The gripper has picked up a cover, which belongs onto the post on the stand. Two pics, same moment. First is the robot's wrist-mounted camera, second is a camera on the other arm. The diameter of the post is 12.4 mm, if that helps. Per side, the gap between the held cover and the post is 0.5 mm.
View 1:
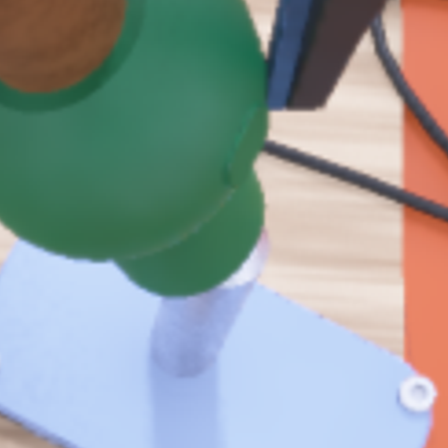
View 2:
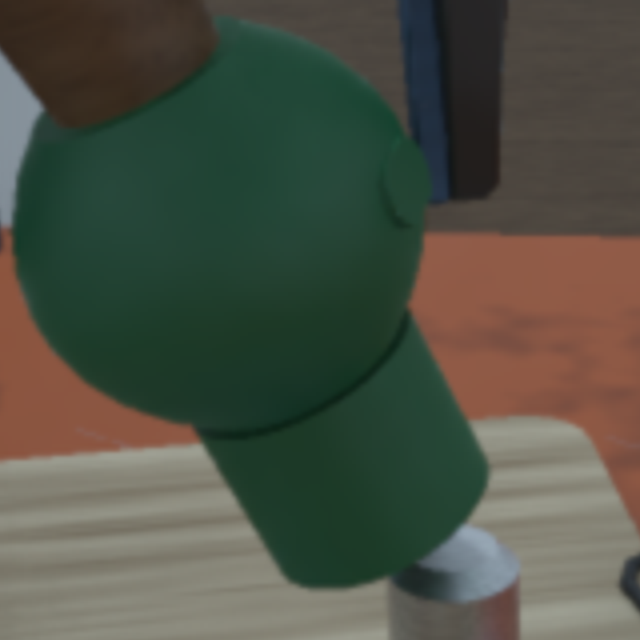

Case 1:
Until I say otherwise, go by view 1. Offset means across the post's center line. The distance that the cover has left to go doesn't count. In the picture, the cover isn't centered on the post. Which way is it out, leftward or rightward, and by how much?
Leftward, 6.0 mm
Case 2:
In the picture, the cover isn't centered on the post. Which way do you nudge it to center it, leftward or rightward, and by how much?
Rightward, 6.0 mm
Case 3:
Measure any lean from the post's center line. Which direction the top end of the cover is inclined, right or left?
It is inclined to the left.
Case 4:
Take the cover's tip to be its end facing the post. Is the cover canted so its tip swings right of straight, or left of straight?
Right
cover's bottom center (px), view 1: (186, 220)
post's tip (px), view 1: (227, 237)
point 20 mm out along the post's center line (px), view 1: (256, 166)
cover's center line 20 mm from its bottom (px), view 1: (137, 147)
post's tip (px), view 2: (452, 547)
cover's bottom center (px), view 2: (383, 513)
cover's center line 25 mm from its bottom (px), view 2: (254, 286)
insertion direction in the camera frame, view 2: [0.00, 0.88, 0.48]
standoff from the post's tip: 4.3 mm
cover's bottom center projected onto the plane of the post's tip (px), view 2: (384, 554)
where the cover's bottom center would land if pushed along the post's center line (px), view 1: (181, 234)
